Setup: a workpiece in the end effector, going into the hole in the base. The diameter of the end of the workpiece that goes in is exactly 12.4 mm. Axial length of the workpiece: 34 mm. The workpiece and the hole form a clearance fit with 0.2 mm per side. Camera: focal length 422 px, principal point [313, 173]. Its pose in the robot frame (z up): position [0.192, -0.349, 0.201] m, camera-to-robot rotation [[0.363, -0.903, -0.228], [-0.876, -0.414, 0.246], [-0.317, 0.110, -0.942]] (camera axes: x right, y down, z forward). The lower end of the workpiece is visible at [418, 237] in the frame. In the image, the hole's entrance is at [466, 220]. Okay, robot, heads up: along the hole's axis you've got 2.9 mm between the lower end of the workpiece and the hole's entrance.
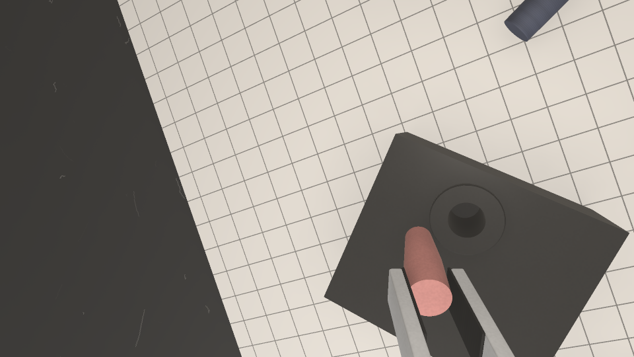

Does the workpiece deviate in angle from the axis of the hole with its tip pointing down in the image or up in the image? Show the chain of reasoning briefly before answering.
Tip at [418, 237]
30 mm back along its center line: [427, 289]
If it were straight, that would be at [409, 263]
The difference has a component of 25.9 px down in the image
At about 3.22 px/mm, that's 25.9 / 3.22 = 8.0 mm
Its rear end leans asin(8.0 / 30) = 15° that way, so its tip points up in the image
So: Up
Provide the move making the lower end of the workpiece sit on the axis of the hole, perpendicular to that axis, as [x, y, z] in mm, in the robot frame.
[12.8, -12.4, 0.0]
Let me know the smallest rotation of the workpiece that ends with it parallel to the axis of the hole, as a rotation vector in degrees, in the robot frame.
[-15, 11, 0]
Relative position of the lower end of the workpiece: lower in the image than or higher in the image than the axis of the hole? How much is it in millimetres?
7.1 mm lower
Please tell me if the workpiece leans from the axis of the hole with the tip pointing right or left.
Left
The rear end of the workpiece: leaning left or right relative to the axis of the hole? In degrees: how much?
10° right
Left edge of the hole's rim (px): [447, 219]
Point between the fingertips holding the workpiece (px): [424, 283]
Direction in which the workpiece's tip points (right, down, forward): [0.14, -0.38, 0.92]
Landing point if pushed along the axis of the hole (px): [418, 235]
